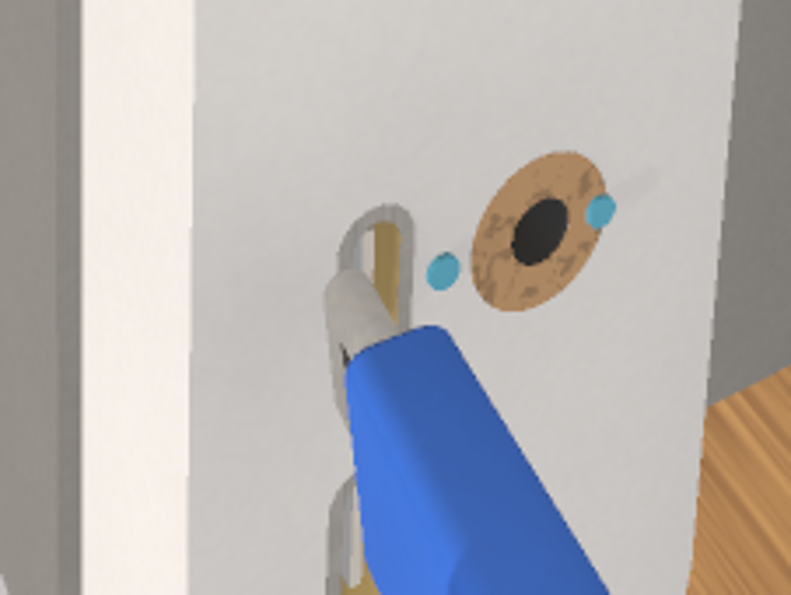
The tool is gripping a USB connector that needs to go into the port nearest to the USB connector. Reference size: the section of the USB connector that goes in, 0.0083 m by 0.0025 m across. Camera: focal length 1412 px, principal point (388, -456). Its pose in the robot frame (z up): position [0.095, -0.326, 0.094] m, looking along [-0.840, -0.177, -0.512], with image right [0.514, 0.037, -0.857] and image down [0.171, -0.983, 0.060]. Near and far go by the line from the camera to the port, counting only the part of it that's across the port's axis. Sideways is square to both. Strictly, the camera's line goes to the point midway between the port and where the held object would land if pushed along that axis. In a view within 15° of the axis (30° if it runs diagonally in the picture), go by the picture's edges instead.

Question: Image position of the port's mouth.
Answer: (374, 295)
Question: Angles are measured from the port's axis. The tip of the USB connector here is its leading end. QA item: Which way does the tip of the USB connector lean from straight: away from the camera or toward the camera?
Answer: The tip leans 6° away from the camera.
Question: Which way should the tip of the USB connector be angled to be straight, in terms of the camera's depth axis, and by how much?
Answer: Toward the camera, 6°
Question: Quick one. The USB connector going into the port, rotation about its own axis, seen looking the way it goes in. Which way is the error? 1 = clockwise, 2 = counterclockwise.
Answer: 2
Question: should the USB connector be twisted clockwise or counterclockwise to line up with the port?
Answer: clockwise
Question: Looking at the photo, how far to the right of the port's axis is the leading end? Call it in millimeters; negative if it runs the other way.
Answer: -2.2
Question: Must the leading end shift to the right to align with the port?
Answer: yes
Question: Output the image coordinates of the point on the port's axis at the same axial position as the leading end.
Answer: (407, 336)
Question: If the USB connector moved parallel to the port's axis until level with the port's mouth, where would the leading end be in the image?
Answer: (318, 297)
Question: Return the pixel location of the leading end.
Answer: (350, 339)
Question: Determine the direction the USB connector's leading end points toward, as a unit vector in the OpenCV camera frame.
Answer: [-0.37, -0.15, 0.92]
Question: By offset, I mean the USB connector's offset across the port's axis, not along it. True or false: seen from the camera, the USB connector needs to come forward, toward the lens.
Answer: False
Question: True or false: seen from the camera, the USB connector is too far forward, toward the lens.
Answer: True
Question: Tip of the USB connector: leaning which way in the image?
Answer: Right
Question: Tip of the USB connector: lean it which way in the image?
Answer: Left
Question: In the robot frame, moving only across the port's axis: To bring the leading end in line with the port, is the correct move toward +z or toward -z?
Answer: -z
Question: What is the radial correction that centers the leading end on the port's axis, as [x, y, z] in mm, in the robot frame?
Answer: [0.0, -1.2, -3.4]
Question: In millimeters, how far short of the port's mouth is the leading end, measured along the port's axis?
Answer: 3.4 mm
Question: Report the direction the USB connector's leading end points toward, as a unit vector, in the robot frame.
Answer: [-0.99, -0.03, -0.16]
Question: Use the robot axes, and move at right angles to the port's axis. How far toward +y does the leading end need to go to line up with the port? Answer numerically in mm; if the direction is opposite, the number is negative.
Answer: -1.2
